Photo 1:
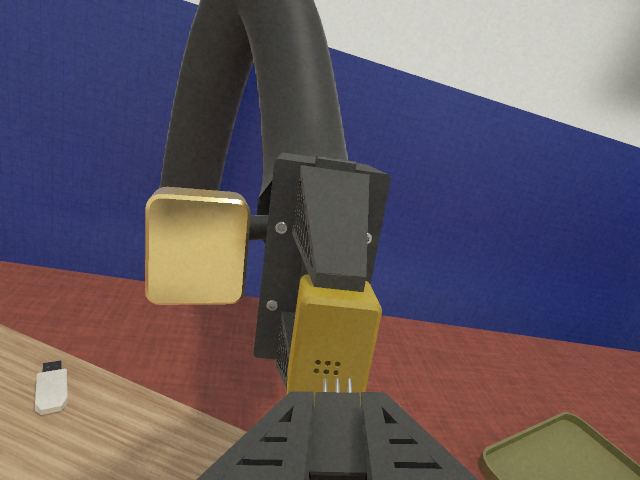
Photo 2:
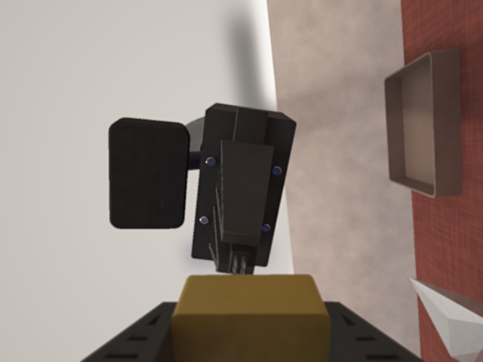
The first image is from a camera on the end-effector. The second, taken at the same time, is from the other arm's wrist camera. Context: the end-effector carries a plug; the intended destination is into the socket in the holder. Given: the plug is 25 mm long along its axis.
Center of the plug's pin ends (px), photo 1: (337, 385)
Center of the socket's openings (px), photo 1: (327, 368)
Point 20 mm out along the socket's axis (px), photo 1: (334, 428)
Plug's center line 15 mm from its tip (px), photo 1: (337, 438)
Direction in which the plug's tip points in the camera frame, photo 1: [0.04, -0.25, 0.97]
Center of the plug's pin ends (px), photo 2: (238, 274)
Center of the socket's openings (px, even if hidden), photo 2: (256, 301)
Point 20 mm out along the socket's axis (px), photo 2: (254, 263)
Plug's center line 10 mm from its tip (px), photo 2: (238, 256)
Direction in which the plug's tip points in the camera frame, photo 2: [0.00, 0.33, -0.95]
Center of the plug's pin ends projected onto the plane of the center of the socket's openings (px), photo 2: (237, 302)
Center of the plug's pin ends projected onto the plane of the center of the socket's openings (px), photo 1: (331, 350)
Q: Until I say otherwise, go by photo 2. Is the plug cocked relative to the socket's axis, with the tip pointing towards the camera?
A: No
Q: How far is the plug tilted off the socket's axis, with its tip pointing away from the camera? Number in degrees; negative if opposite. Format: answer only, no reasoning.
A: 6
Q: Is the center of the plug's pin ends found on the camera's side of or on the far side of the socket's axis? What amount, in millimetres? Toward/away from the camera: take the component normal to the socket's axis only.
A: 0 mm
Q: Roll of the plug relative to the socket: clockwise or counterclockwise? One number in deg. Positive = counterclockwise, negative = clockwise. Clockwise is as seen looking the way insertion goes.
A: 9
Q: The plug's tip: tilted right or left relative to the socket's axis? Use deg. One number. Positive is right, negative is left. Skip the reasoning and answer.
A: 1
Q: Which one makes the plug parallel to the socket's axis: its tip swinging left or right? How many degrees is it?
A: 1° left
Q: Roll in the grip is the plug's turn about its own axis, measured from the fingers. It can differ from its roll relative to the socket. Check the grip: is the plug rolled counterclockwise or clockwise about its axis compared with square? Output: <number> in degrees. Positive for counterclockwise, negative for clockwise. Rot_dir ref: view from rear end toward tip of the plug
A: 0
